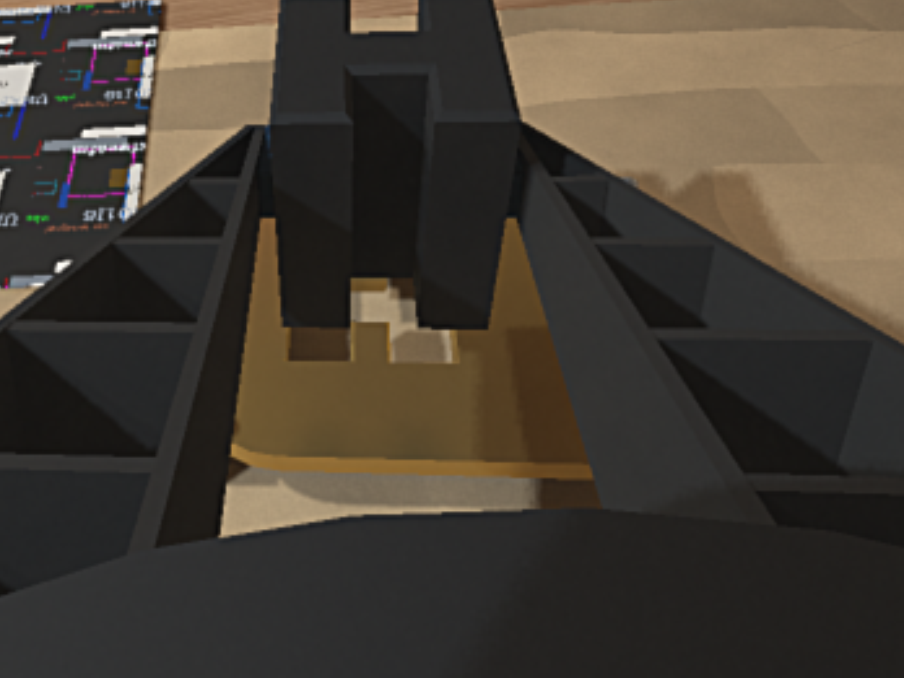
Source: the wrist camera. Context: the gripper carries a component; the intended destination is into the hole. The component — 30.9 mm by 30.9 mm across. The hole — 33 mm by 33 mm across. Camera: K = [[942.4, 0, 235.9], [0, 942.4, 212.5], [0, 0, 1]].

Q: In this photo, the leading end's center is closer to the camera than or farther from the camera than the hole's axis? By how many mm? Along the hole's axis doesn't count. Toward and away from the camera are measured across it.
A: Closer, 25.9 mm
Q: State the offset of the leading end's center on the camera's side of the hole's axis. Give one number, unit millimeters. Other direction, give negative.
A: 25.9
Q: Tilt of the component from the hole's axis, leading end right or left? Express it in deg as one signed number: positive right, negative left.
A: 0
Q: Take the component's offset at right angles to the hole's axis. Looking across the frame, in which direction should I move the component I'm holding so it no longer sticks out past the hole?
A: To the left.
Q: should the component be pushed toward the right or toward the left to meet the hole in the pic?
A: toward the left
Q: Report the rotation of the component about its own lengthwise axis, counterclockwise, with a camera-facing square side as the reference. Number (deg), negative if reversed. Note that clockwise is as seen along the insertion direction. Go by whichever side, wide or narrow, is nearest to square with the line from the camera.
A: 4
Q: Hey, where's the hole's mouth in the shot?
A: x=369, y=297
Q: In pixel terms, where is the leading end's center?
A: x=380, y=260
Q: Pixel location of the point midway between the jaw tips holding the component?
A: x=382, y=144
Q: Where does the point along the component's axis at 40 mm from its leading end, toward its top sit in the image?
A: x=388, y=53
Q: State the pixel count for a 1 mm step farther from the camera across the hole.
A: 3.5
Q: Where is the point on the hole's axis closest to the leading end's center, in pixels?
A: x=373, y=159
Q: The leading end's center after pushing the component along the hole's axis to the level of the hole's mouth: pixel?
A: x=374, y=398
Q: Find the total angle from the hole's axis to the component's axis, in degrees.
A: 0°
